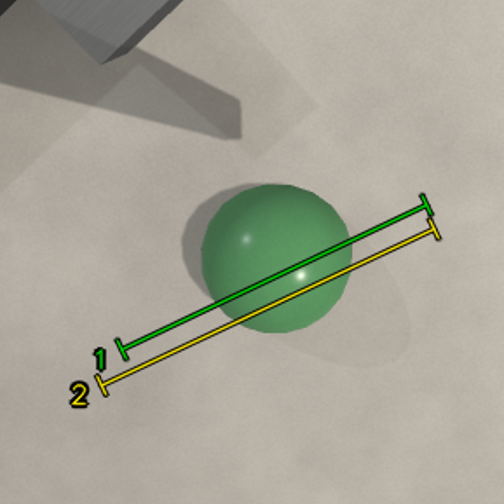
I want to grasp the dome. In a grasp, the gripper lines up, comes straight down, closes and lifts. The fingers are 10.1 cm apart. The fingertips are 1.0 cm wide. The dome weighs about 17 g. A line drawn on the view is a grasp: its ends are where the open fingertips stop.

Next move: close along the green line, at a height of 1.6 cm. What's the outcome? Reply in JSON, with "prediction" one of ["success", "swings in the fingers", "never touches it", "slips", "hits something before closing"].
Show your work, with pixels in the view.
Open fingertips: (121, 349) and (426, 205)
Way in: clear.
The fingers overlap it by 0.8 cm from their tips.
They meet a corner or a slope.
That's too steep for friction to hold.
Answer: {"prediction": "slips"}
